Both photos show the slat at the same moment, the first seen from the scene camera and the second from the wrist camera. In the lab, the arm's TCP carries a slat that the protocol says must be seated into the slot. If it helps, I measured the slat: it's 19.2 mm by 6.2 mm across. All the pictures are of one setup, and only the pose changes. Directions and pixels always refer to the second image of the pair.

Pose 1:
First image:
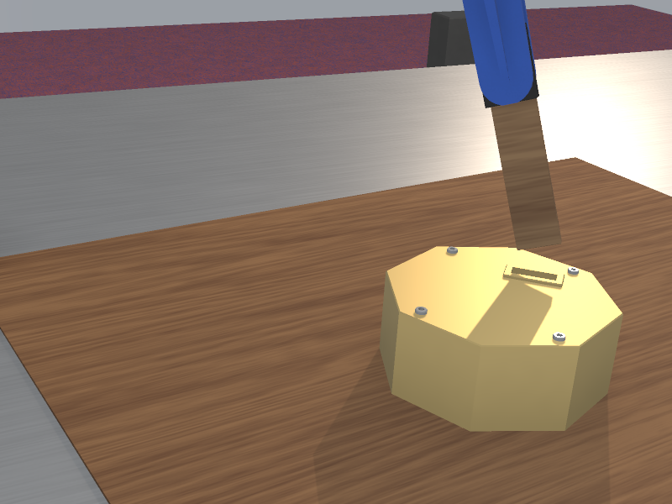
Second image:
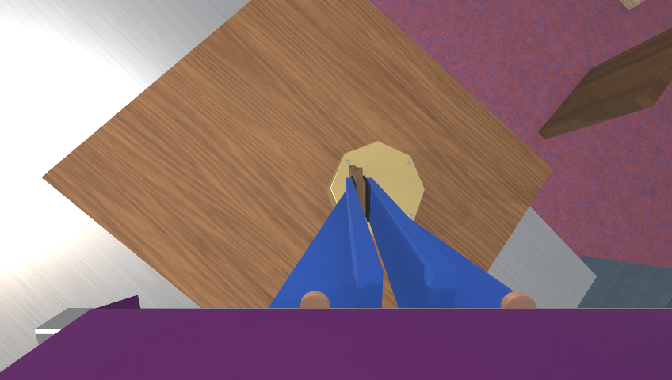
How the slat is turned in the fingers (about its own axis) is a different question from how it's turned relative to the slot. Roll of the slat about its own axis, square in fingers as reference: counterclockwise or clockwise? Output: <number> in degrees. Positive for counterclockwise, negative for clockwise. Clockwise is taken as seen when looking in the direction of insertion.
2
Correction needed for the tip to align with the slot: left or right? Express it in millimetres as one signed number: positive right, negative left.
9.6
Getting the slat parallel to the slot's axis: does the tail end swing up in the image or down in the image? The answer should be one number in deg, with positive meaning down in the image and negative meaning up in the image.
-19
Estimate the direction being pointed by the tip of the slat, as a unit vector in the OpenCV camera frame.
[0.00, -0.21, 0.98]

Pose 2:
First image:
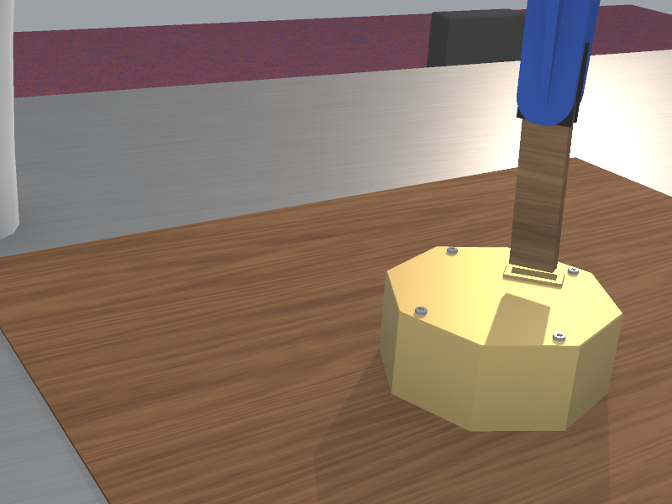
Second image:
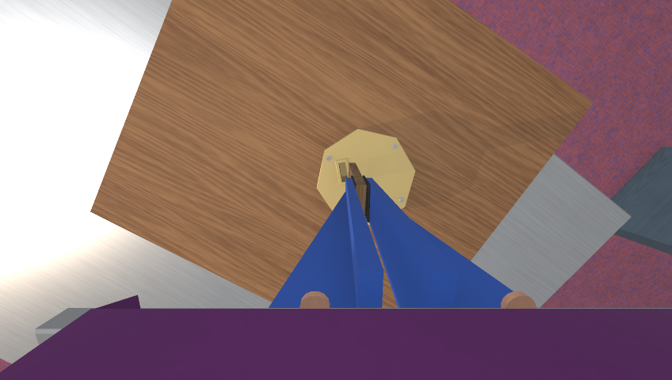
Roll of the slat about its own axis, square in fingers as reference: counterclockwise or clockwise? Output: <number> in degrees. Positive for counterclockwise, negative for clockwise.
-1
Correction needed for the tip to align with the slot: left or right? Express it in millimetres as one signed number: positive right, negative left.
-7.6
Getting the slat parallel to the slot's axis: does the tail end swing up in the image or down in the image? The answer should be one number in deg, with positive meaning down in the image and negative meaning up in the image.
-2
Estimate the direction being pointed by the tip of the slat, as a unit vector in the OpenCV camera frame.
[-0.01, -0.25, 0.97]

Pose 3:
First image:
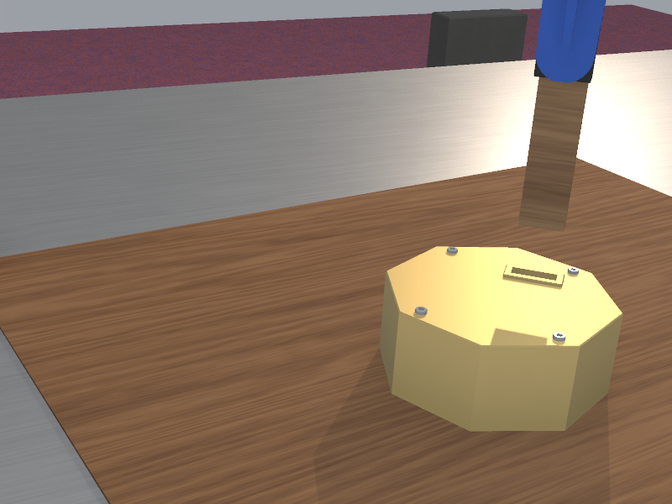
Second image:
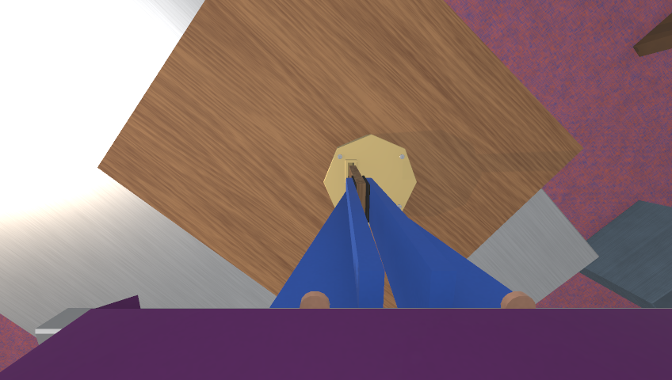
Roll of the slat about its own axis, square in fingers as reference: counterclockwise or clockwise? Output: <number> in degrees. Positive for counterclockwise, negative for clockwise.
0
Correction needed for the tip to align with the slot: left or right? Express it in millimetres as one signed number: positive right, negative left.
0.0
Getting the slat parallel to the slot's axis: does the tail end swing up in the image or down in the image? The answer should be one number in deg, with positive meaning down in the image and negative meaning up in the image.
0
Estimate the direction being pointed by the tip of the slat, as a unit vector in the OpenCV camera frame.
[0.00, -0.21, 0.98]

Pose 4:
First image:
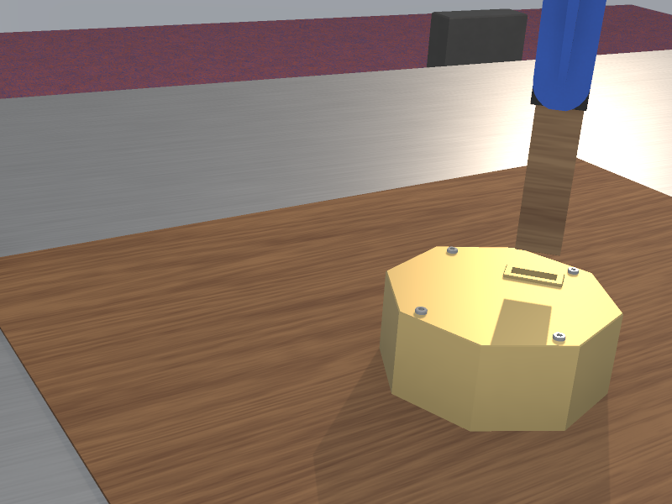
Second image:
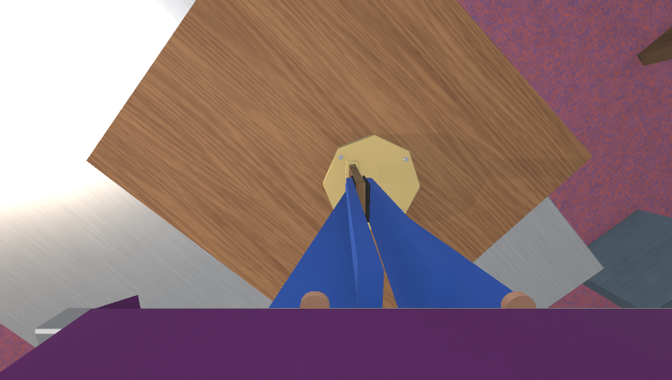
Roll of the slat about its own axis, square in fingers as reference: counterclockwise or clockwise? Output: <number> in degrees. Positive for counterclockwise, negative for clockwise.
1
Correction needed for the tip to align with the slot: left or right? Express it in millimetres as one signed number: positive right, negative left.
0.0
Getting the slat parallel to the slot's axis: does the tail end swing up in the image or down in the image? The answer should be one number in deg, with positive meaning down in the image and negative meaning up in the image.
0
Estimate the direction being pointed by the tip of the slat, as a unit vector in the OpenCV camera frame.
[0.00, -0.21, 0.98]
